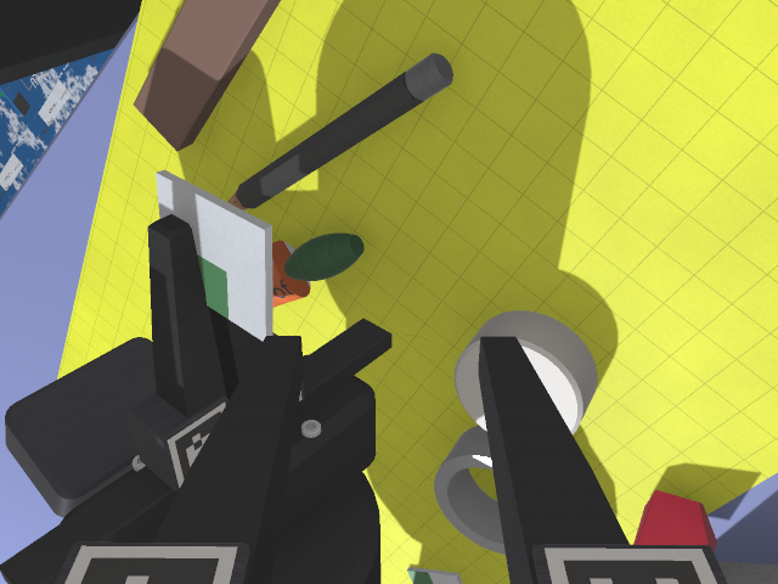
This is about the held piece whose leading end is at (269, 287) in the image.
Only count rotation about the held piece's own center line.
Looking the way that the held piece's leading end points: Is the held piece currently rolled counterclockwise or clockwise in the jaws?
Counterclockwise
